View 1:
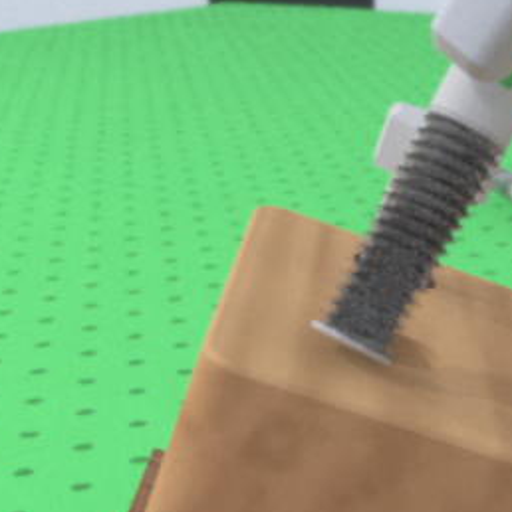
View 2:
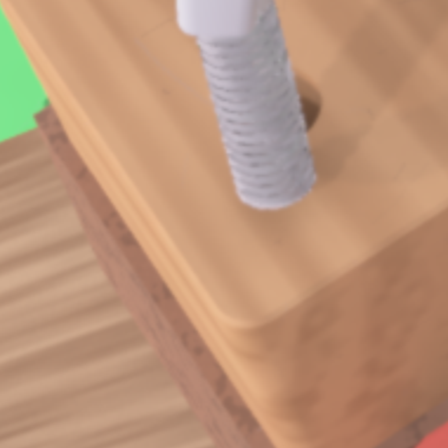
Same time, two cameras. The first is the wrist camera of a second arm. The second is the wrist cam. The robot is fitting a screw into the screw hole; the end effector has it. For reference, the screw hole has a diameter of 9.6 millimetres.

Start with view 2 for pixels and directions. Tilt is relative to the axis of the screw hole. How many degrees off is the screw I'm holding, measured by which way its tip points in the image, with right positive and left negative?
-6°
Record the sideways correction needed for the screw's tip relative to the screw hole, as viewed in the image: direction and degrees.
Right, 6°
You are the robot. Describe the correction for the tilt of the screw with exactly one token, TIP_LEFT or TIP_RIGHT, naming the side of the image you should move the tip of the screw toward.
TIP_RIGHT
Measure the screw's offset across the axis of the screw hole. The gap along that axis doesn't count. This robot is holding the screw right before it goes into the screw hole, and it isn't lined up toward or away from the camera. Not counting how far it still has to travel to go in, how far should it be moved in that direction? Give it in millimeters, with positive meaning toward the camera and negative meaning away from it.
-9.5 mm
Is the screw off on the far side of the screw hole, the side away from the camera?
No
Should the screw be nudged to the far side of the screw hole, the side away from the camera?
Yes
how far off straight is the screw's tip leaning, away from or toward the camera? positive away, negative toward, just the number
-17°
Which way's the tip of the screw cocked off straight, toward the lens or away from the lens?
Toward
